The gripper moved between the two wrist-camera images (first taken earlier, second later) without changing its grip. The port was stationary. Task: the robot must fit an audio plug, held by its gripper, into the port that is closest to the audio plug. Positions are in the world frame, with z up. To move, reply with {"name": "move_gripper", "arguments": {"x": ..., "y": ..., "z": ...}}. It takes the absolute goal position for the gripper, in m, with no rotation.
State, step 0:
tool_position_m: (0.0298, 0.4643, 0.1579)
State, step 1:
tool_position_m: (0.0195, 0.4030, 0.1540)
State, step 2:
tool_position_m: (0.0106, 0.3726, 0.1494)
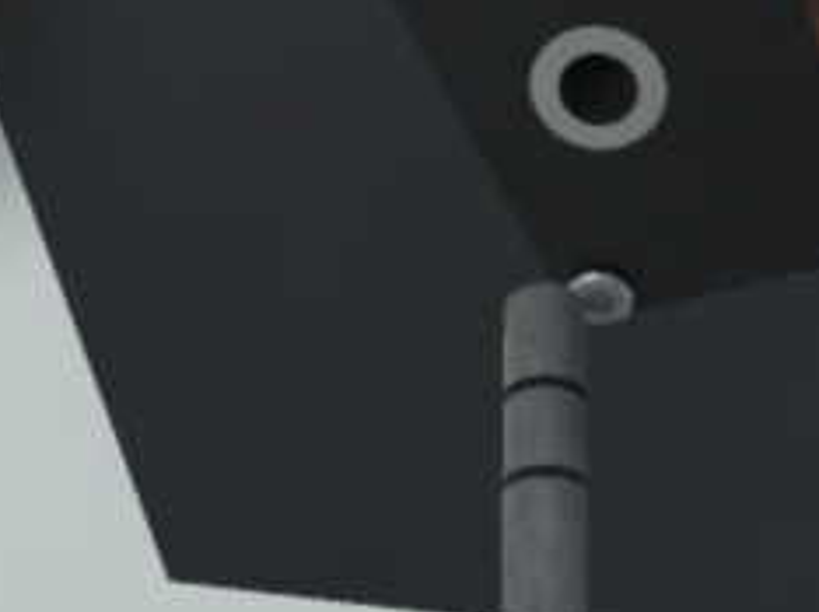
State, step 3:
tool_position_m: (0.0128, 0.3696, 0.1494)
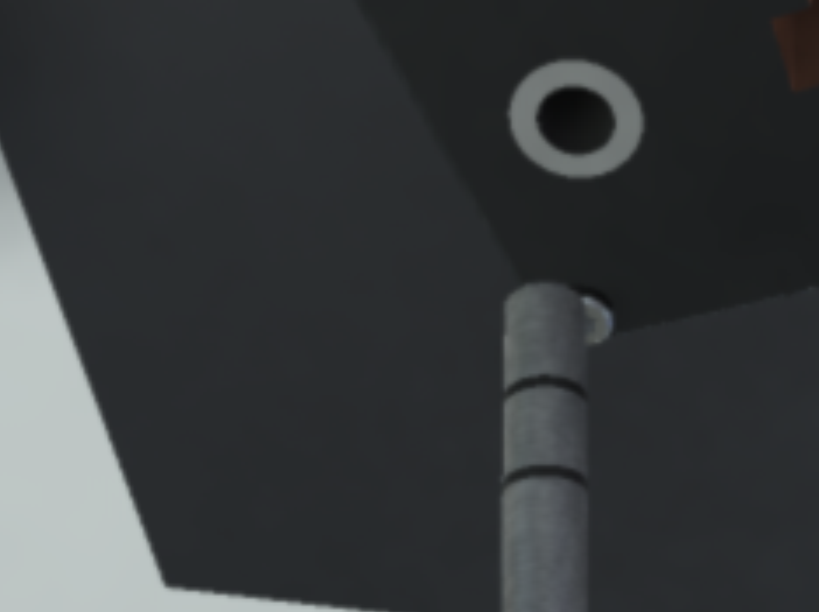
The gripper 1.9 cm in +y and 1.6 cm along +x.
{"name": "move_gripper", "arguments": {"x": 0.0288, "y": 0.3886, "z": 0.1494}}
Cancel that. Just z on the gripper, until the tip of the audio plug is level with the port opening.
{"name": "move_gripper", "arguments": {"x": 0.0128, "y": 0.3696, "z": 0.1275}}
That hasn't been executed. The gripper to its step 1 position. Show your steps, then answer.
Now at (0.0128, 0.3696, 0.1494)
Move by (0.0067, 0.0334, 0.0046)
x: 0.0128 + 0.0067 = 0.0195
y: 0.3696 + 0.0334 = 0.4030
z: 0.1494 + 0.0046 = 0.1540
Final answer: {"name": "move_gripper", "arguments": {"x": 0.0195, "y": 0.4030, "z": 0.1540}}
